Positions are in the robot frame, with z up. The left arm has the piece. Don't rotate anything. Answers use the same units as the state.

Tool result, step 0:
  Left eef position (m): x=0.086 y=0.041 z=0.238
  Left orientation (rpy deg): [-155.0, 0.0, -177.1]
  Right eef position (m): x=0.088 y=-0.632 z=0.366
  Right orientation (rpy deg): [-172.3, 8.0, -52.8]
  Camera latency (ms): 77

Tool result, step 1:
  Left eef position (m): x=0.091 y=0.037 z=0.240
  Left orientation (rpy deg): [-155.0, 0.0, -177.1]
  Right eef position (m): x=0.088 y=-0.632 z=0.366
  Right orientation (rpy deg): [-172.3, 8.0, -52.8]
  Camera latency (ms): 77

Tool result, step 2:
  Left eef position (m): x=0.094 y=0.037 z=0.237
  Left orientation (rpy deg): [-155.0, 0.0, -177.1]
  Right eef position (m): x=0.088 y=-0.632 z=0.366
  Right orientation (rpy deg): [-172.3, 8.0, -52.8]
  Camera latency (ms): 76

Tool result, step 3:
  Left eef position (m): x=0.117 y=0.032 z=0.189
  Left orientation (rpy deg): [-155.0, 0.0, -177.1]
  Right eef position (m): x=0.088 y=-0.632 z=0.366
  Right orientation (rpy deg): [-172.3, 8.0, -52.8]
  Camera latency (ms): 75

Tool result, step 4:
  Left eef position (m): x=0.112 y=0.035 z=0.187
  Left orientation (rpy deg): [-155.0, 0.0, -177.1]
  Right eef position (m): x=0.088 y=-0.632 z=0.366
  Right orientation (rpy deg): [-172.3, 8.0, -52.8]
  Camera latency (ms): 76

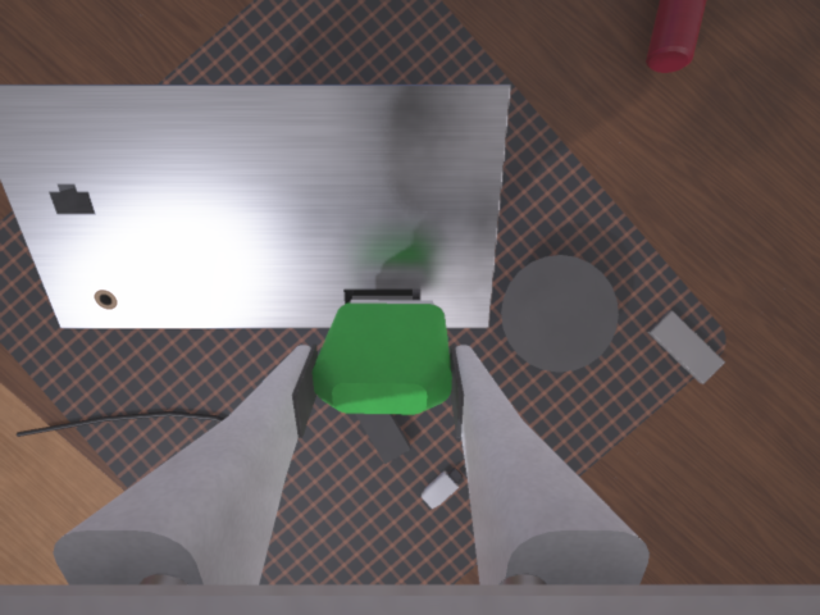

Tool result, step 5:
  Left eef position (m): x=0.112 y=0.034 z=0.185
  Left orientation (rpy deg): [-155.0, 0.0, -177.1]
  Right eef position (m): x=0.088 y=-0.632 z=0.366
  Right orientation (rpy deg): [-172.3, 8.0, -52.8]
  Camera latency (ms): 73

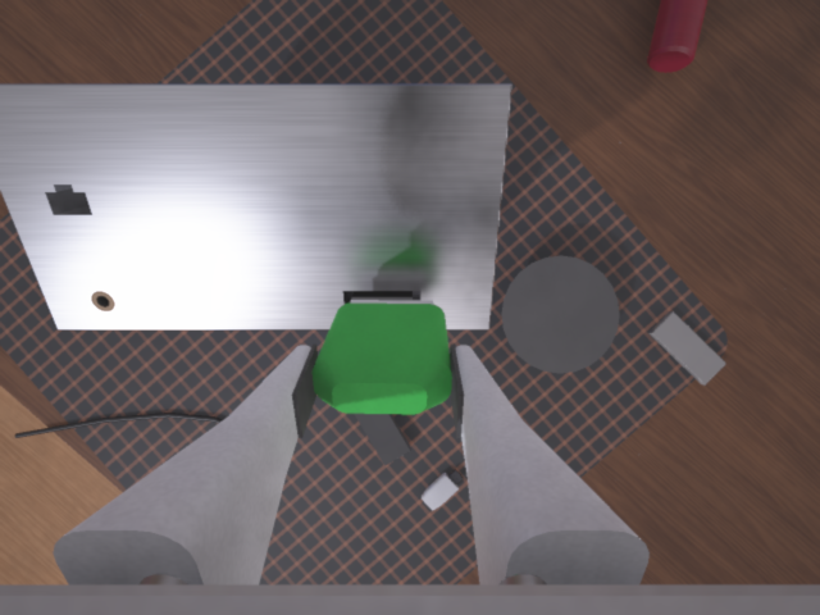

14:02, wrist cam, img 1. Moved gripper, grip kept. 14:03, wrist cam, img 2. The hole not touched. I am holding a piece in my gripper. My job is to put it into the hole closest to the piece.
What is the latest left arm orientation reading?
[-155.0, 0.0, -177.1]
